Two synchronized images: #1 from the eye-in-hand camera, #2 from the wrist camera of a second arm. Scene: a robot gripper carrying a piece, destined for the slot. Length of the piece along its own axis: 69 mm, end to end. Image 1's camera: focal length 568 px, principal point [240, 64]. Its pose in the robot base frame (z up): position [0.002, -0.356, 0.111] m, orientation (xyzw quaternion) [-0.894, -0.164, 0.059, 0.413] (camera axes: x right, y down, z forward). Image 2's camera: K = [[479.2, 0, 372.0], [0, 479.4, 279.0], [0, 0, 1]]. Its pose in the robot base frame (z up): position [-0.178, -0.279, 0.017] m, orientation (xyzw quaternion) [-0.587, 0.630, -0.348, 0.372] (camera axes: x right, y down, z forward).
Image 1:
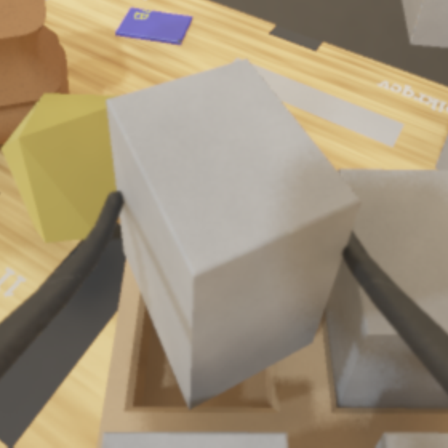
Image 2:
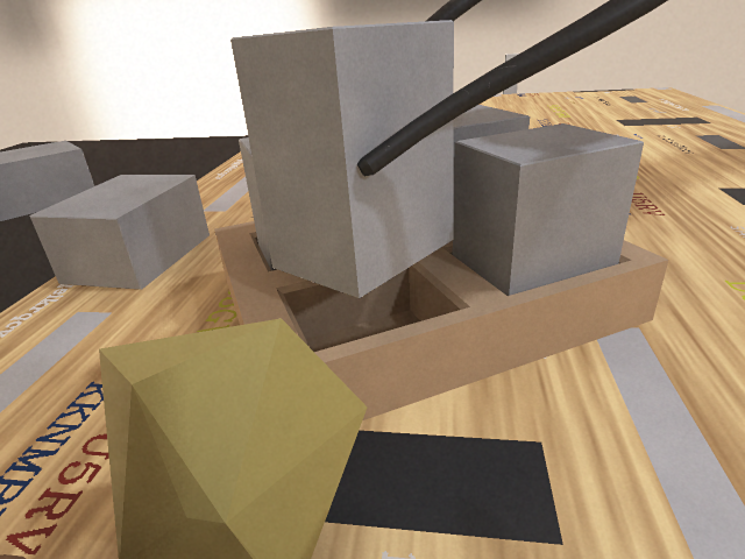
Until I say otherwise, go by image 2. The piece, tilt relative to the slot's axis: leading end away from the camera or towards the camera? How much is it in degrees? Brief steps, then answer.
If it were straight, the piece would be seen about 64° from end-on
It's seen about 66° from end-on
Its top leans 66 - 64 = 2° away from the camera, so its leading end points towards the camera
So: 2° towards
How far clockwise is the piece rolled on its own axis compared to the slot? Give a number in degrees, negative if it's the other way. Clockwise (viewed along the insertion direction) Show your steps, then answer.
Across its leading end, its midline runs from [327, 243] to [410, 266]
Matched to the slot, that would run from [347, 237] to [387, 275]
So it's rolled about 28° counterclockwise
So: -28
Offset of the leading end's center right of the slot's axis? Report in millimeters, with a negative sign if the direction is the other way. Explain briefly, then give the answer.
Leading end at [365, 254], slot at [367, 296]
Gap along the axis ≈ 15.3 mm
Pushed straight in, it lands at [368, 292]
Its miss has a component of 1.6 px right
Scale that way ≈ 2.81 px/mm
Offset = 1.6 / 2.81 = 0.6 mm
So: 0.6
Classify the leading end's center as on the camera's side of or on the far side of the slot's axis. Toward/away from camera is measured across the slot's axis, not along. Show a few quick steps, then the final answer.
Image 2: leading end at [365, 254], slot at [367, 296]
Image 1: leading end at [213, 296], slot at [206, 315]
Let g be the gap along the axis, d the offset away from image 2's camera, and s the offset to the right in image 2
s ≈ 0.6 mm
In image 2 it looks 14.6 mm out along the axis: 0.86 g + 0.51 d = 14.6
In image 1 it looks 2.4 mm across the axis (right is positive): 0.92 d - 0.39 s = 2.4
Solving: g = 15.3 mm, d = 2.9 mm
So: far side
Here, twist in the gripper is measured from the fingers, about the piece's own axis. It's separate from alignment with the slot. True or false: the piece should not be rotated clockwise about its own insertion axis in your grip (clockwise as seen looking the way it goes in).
False
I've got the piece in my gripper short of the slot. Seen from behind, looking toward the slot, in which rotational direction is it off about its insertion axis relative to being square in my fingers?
Counter-clockwise
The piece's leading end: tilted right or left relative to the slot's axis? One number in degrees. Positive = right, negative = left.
1
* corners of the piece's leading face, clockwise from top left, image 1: [126, 254], [231, 211], [310, 342], [190, 408]
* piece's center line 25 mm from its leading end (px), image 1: [217, 251]
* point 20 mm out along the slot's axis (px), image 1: [205, 283]
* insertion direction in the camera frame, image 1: [-0.03, 0.76, 0.65]
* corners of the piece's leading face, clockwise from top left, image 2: [275, 268], [370, 222], [451, 240], [359, 298]
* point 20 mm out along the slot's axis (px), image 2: [363, 245]
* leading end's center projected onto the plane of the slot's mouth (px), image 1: [213, 319]
